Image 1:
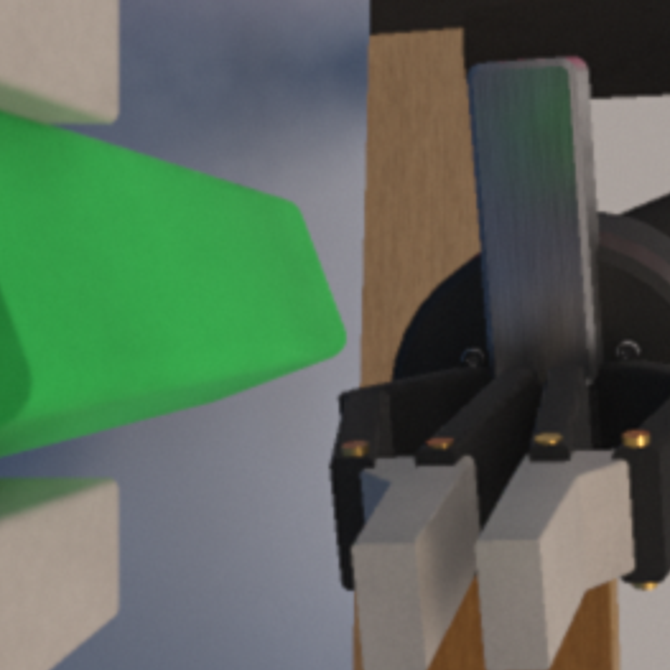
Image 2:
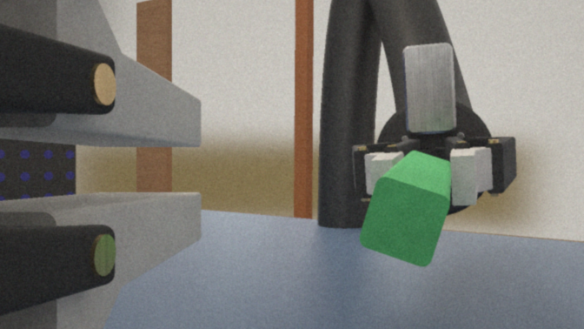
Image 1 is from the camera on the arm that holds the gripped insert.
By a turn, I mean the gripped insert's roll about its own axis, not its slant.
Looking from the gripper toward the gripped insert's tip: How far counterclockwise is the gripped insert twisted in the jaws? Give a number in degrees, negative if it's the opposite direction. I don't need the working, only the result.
21
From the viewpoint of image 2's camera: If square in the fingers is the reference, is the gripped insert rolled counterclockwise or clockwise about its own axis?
clockwise
